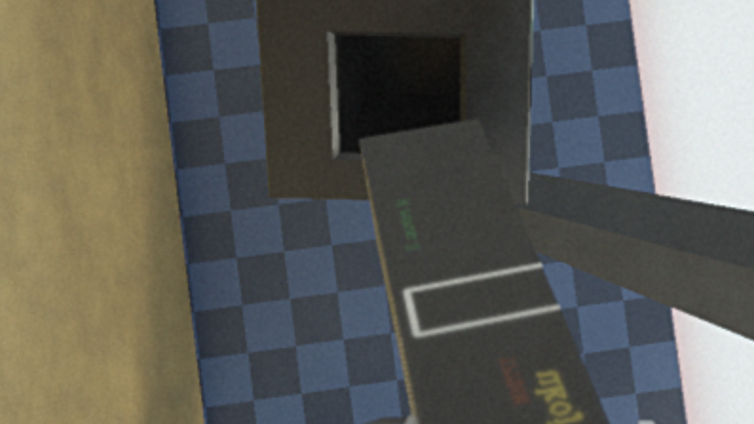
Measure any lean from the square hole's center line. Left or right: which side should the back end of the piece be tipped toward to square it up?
Left
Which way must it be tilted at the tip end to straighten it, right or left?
right
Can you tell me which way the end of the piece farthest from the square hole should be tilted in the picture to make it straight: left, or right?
Left
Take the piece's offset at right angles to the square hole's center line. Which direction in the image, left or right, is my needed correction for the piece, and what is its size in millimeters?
Left, 9 mm
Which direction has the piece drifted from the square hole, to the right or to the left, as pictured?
It has drifted to the right.
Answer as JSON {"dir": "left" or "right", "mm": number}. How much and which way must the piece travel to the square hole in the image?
{"dir": "left", "mm": 9}
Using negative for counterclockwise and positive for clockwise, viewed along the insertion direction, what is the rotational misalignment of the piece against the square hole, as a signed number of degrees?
-7°
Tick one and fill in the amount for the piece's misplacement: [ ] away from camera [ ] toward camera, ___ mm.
Away from camera, 6 mm
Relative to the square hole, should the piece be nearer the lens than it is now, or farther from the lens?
Nearer
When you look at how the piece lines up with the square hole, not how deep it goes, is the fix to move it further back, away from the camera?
No
